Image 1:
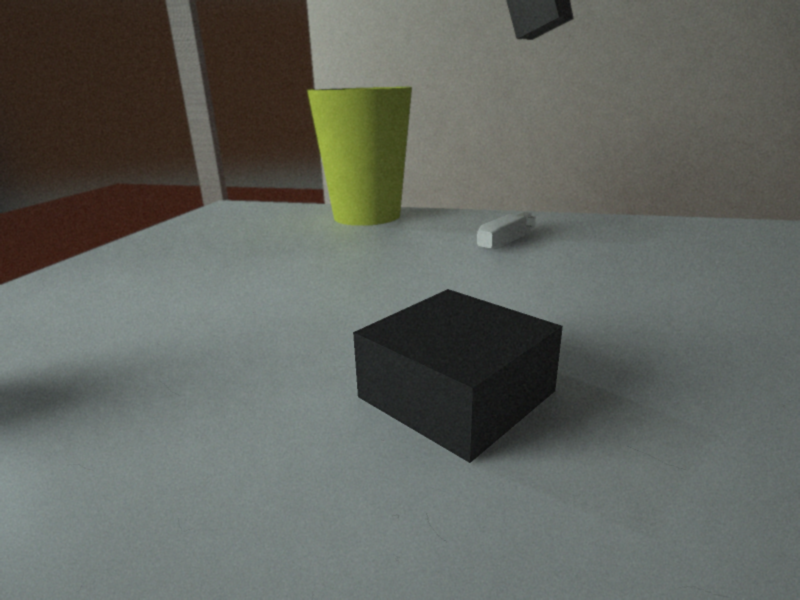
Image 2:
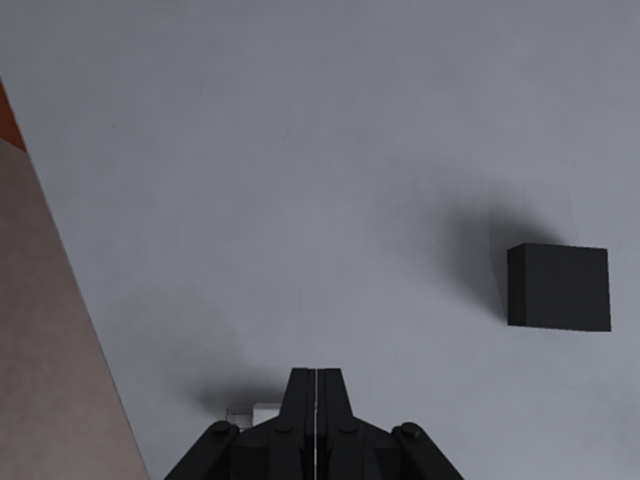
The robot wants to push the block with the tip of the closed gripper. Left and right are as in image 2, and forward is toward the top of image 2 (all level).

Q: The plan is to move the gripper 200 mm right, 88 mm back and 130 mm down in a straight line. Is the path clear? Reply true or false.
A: false
